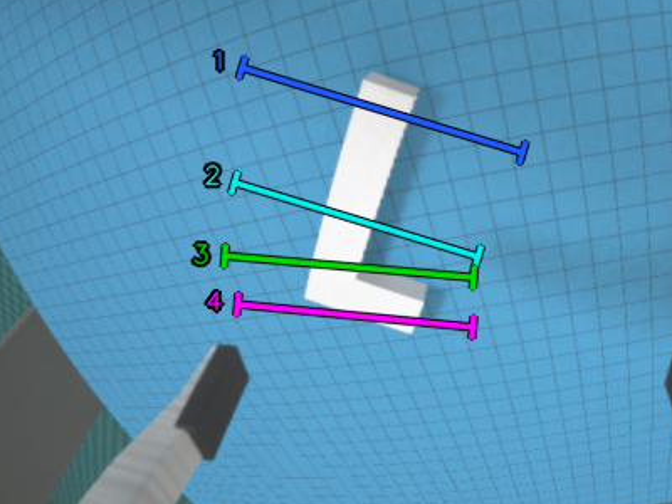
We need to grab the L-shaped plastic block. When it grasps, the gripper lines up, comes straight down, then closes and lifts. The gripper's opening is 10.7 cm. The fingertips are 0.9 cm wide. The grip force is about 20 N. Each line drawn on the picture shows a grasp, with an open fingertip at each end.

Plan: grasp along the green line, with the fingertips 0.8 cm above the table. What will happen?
It's held firmly, and lifts cleanly.
